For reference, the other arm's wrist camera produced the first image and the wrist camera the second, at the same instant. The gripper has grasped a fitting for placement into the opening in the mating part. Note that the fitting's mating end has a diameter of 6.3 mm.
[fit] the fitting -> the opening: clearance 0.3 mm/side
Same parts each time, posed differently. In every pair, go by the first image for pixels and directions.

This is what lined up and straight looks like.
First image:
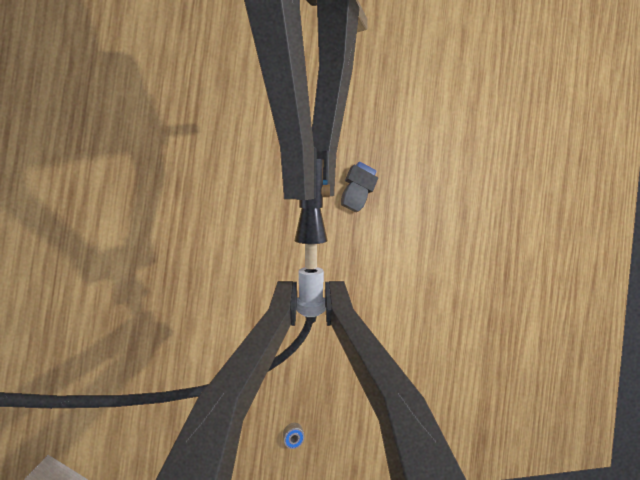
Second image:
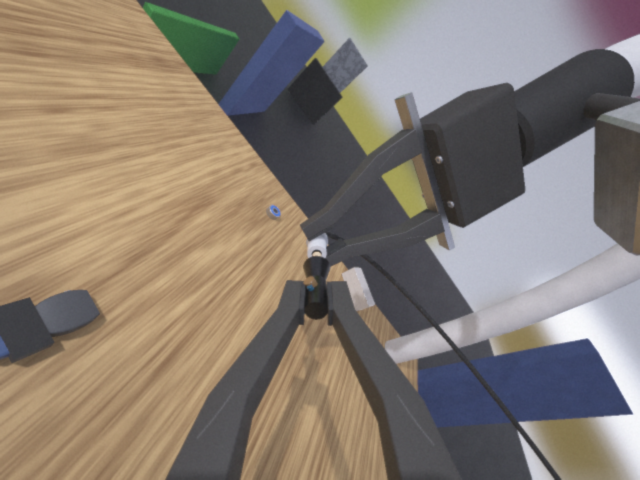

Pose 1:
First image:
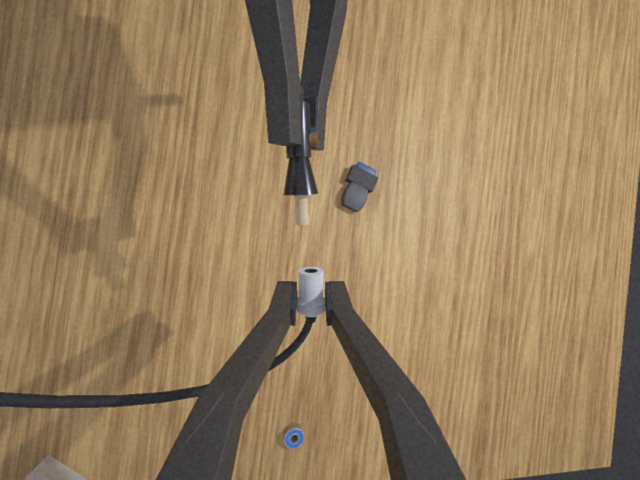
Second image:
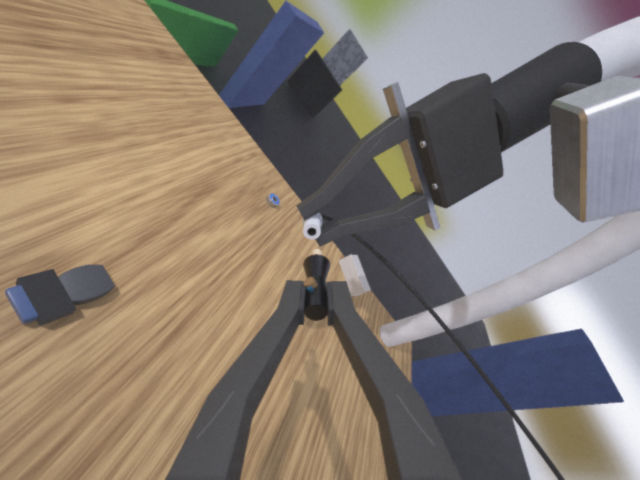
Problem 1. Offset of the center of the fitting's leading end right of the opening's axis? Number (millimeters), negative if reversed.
-4.3
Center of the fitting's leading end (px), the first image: [302, 224]
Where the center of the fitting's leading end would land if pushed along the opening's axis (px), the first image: [302, 272]

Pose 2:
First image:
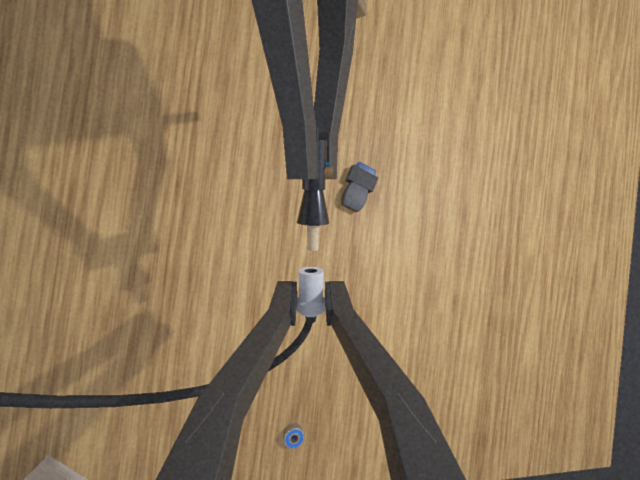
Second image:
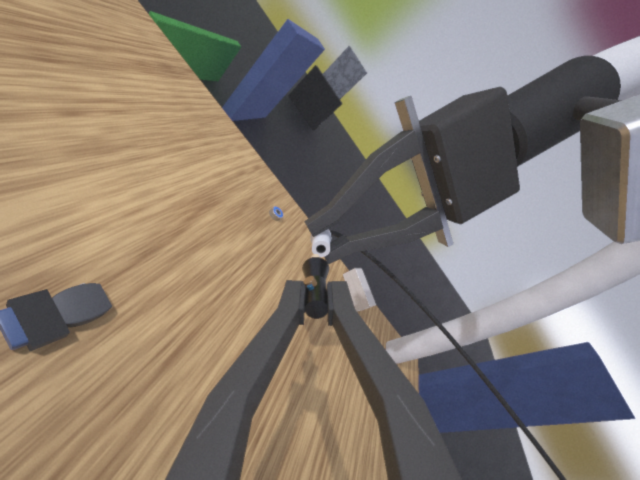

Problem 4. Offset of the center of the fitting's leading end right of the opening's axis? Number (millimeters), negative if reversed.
0.8
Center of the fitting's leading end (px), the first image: [312, 249]
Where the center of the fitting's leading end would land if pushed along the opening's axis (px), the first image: [312, 268]

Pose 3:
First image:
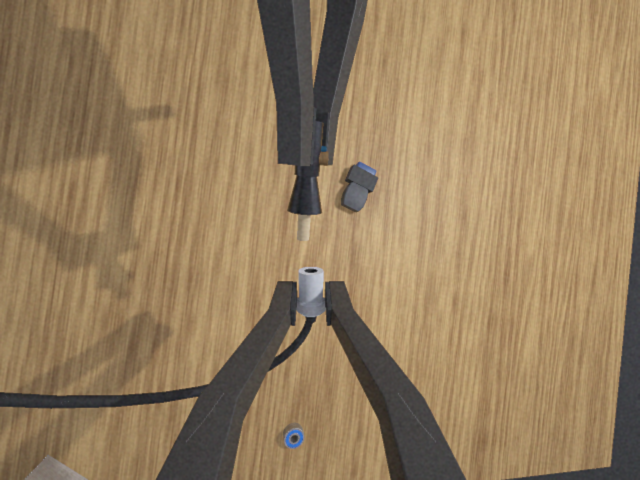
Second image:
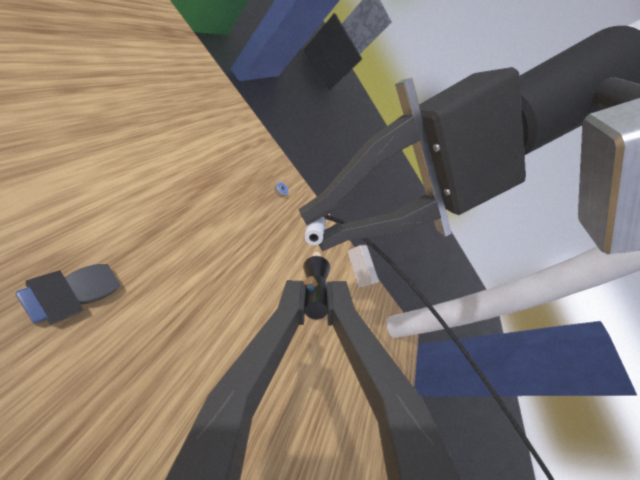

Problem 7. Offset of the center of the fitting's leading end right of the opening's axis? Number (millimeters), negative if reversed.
-4.2
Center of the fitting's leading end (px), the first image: [302, 239]
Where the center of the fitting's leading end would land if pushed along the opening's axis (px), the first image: [303, 271]

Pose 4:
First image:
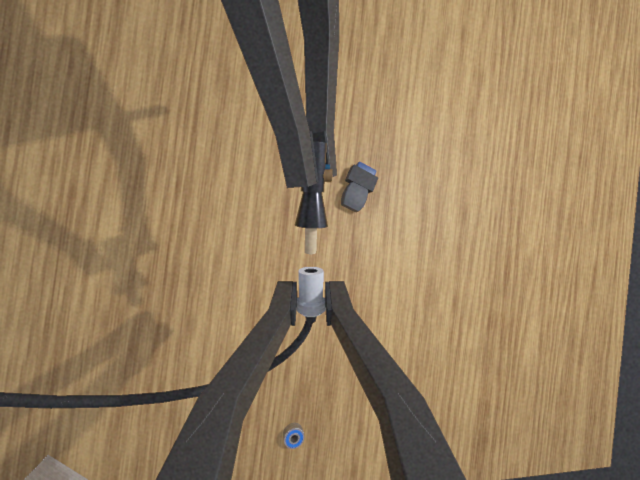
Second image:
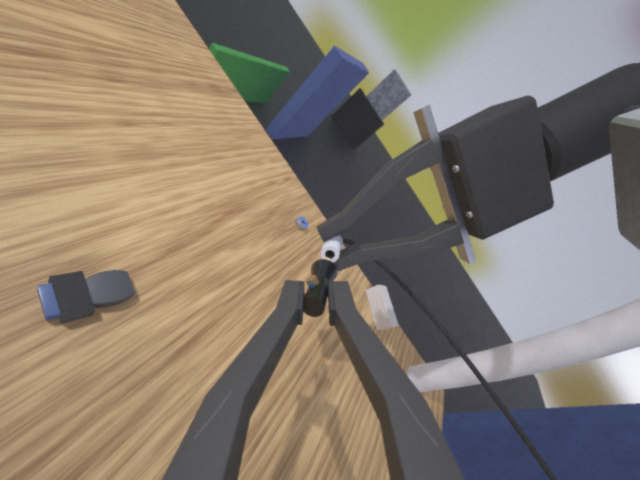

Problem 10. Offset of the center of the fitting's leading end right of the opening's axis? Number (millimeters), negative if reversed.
-0.4
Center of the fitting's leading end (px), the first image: [310, 252]
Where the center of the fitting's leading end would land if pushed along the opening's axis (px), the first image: [310, 269]
